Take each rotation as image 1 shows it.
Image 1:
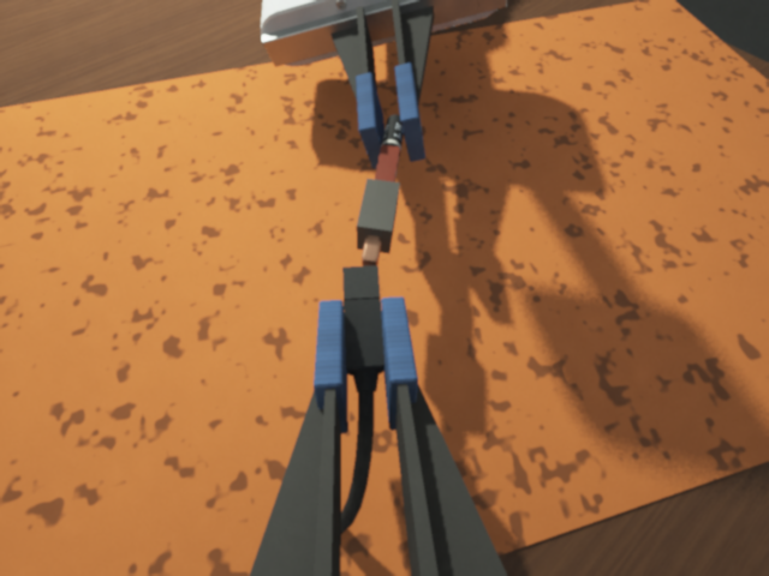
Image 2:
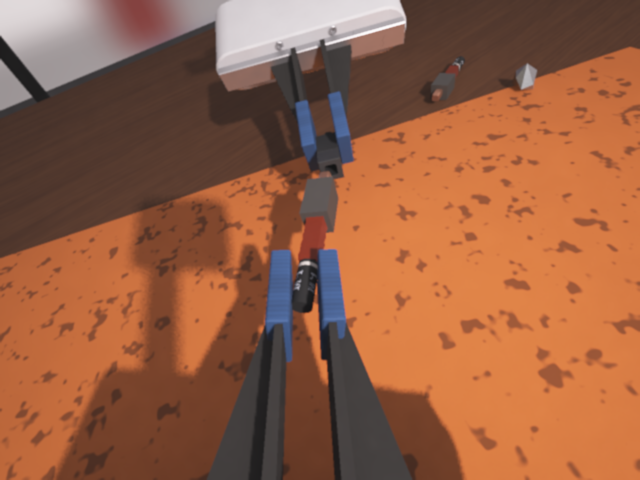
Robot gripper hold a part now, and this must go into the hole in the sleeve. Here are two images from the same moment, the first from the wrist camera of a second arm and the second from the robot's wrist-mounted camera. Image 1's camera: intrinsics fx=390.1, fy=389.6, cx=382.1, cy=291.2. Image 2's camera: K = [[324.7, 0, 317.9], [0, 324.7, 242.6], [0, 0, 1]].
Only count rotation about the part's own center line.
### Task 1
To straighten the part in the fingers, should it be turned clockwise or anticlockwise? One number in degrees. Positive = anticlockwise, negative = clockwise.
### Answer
+16
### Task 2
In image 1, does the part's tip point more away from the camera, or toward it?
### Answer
toward
